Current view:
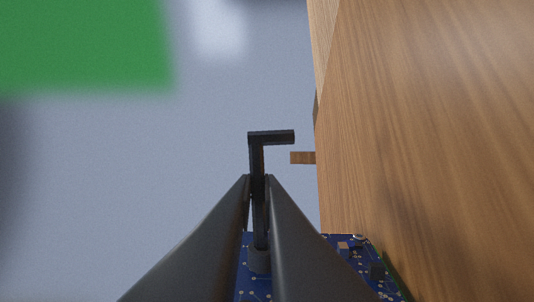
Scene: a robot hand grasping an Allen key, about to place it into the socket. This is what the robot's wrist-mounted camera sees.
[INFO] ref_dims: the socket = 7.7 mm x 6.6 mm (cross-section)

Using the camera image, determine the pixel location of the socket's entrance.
[262, 246]
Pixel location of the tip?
[261, 245]
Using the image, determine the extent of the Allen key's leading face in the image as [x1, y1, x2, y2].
[255, 242, 266, 247]
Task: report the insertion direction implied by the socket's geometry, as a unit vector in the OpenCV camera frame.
[0.01, 0.98, 0.22]
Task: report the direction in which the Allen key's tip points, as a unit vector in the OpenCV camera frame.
[0.05, 0.99, 0.09]
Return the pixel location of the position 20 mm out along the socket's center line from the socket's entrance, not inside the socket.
[261, 206]
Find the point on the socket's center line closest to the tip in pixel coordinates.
[262, 245]
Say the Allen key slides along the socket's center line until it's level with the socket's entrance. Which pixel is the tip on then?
[261, 246]
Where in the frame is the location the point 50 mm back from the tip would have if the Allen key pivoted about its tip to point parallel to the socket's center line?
[259, 138]
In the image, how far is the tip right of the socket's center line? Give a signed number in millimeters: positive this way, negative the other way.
-0.7
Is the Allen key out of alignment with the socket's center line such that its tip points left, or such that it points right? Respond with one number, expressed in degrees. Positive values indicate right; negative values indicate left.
2
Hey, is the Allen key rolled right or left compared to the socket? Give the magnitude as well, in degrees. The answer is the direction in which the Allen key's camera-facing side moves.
Can't tell exactly from this view: somewhere between 6° left and 22° right. I'd look again from closer, or from another side.
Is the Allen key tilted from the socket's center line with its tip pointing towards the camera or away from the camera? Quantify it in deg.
Towards, 8°
